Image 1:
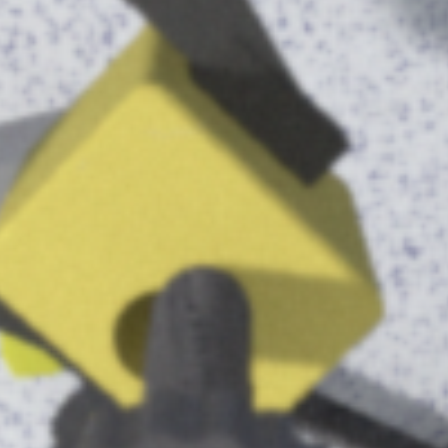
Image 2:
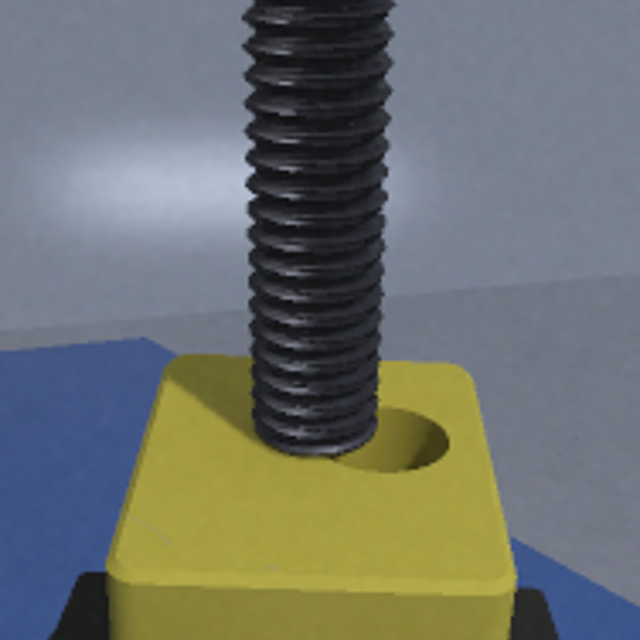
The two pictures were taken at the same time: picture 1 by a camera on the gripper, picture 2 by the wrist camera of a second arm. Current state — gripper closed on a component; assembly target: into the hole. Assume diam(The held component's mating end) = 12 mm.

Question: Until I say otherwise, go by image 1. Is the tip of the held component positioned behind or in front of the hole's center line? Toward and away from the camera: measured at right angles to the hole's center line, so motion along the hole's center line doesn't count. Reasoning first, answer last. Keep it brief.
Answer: Image 1: tip at [203, 309], hole at [164, 338]
Image 2: tip at [314, 428], hole at [380, 437]
Let g be the gap along the axis, d the offset away from image 1's camera, and s the offset to the right in image 1
s ≈ 4.5 mm
In image 1 it looks -4.0 mm out along the axis: 0.36 g + 0.93 d - 0.03 s = -4.0
In image 2 it looks 0.5 mm out along the axis: 0.88 g + 0.33 d + 0.34 s = 0.5
Solving: g = 0.5 mm, d = -4.3 mm
So: in front
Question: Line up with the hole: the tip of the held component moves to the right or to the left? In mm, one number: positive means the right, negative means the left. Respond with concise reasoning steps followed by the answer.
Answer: Tip at [203, 309], hole at [164, 338]
Gap along the axis ≈ 0.4 mm
Pushed straight in, it lands at [203, 308]
Its miss has a component of 37.2 px to the right
Scale that way ≈ 8.21 px/mm
Offset = 37.2 / 8.21 = 4.5 mm
So: -4.5
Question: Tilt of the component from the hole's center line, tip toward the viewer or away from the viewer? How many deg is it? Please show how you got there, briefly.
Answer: Tip at [203, 309]
30 mm back along its center line: [198, 396]
If it were straight, that would be at [200, 407]
The difference has a component of 10.3 px toward the viewer
At about 8.91 px/mm, that's 10.3 / 8.91 = 1.2 mm
Its rear end leans asin(1.2 / 30) = 2° that way, so its tip points away from the viewer
So: 2° away
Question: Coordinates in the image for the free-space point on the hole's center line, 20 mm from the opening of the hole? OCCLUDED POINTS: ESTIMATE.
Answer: [158, 402]
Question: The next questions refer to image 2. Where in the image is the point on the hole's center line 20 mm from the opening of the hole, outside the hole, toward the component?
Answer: [394, 230]
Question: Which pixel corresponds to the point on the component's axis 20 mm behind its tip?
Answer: [316, 223]
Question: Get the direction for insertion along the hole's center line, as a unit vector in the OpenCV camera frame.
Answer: [-0.03, 0.86, 0.51]
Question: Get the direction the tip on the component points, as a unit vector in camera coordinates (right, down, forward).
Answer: [-0.01, 0.84, 0.54]
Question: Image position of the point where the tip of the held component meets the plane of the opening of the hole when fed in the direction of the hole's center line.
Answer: [314, 431]
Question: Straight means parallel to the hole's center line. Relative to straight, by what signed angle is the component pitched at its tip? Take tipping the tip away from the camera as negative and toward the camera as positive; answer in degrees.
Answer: -2°
